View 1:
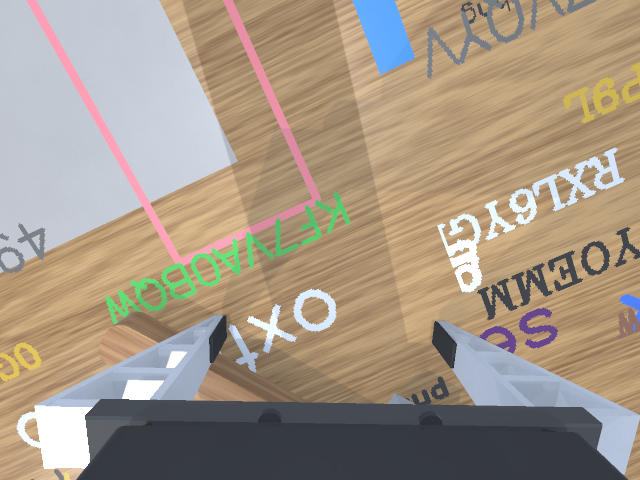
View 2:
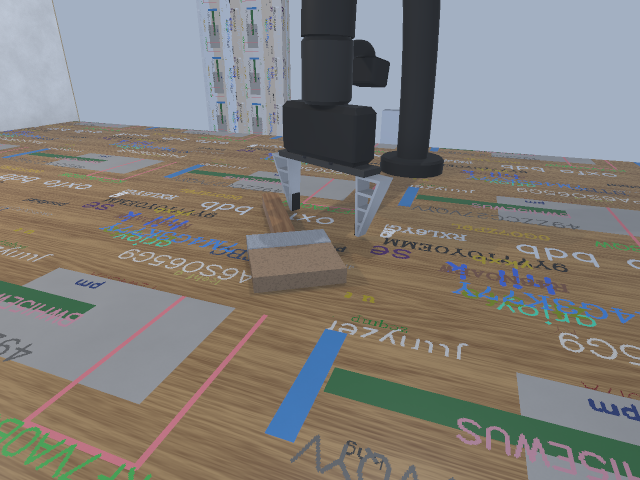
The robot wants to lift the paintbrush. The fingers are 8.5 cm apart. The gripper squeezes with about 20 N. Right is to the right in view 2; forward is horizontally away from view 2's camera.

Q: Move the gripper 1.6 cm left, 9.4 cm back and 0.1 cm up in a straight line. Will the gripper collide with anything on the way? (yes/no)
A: yes
